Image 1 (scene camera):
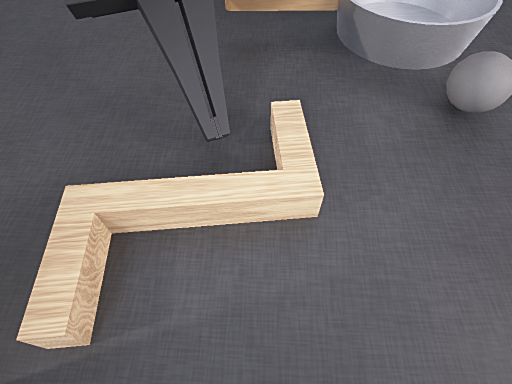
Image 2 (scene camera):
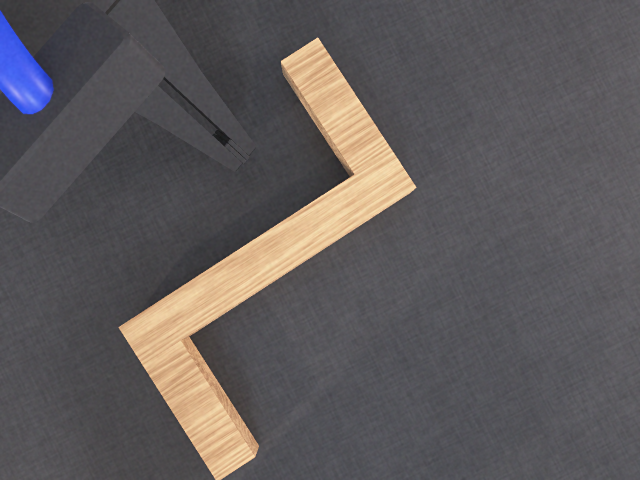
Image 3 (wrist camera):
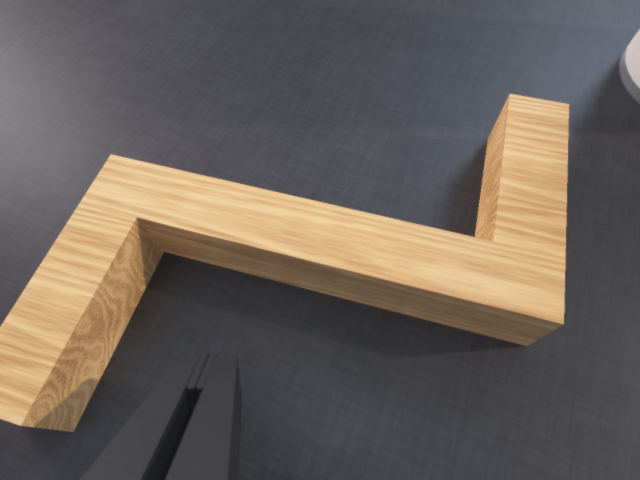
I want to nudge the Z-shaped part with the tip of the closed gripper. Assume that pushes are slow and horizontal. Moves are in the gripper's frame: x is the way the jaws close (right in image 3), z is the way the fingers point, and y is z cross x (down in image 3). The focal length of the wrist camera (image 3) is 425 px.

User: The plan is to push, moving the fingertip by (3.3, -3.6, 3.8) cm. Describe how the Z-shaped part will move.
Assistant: It slides along with almost no turn.

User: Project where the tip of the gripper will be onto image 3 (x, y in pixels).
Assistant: (324, 217)

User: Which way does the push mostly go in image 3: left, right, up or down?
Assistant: up

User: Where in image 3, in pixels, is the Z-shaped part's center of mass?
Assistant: (312, 247)

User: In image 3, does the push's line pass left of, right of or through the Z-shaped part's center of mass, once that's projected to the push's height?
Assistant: Through it

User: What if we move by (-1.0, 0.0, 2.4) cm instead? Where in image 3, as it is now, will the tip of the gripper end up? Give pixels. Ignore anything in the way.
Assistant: (199, 331)

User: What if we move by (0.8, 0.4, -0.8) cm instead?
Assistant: (236, 402)
